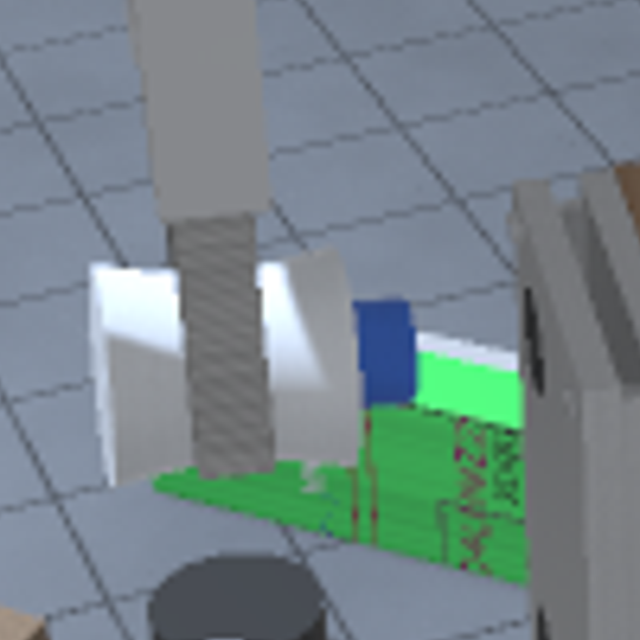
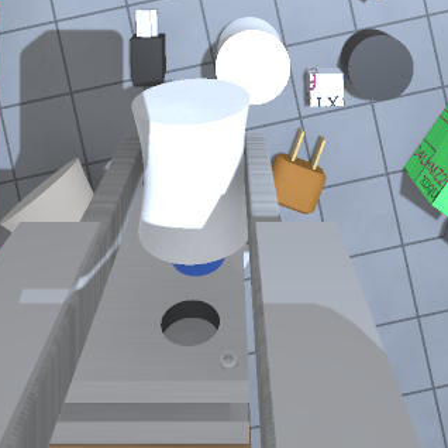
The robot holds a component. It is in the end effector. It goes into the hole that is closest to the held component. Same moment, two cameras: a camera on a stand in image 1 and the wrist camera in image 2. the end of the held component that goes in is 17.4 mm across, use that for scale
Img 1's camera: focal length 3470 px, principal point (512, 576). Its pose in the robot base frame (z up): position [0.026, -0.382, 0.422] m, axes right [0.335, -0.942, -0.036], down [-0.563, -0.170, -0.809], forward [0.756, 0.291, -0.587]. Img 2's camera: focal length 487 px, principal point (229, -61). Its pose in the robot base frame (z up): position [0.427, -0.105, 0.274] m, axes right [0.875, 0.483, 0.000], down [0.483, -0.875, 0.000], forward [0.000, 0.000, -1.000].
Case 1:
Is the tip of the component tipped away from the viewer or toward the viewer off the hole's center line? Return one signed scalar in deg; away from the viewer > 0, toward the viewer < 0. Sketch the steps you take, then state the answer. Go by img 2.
Tip at (198, 256)
30 mm back along its center line: (194, 162)
If it were straight, that would be at (198, 159)
The difference has a component of 2.6 px toward the viewer
At about 1.47 px/mm, that's 2.6 / 1.47 = 1.8 mm
Its rear end leans asin(1.8 / 30) = 3° that way, so its tip points away from the viewer
Final answer: 3

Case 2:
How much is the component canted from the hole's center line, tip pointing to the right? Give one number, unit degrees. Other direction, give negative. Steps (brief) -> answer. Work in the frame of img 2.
Tip at (198, 256)
30 mm back along its center line: (194, 162)
If it were straight, that would be at (198, 159)
The difference has a component of 4.4 px to the left
At about 3.24 px/mm, that's 4.4 / 3.24 = 1.4 mm
Its rear end leans asin(1.4 / 30) = 3° that way, so its tip points to the right
Final answer: 3

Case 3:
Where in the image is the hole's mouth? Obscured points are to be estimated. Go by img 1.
(533, 342)

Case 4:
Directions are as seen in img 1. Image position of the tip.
(409, 350)

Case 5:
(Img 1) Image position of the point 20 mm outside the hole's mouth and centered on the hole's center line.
(411, 356)

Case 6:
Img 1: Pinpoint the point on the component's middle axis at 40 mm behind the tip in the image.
(163, 371)

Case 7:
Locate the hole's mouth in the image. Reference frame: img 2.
(190, 321)

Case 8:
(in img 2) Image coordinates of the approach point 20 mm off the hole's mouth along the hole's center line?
(190, 257)

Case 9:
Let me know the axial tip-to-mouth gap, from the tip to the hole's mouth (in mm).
20.0 mm

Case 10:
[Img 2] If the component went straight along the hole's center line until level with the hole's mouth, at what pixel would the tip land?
(198, 320)

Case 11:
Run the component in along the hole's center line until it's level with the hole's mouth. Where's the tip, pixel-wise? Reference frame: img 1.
(531, 336)

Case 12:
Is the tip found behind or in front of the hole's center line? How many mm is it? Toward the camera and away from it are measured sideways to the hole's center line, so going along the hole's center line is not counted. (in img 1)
Behind, 2.3 mm

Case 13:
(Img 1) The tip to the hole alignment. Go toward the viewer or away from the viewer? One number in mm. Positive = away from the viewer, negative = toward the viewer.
-2.3
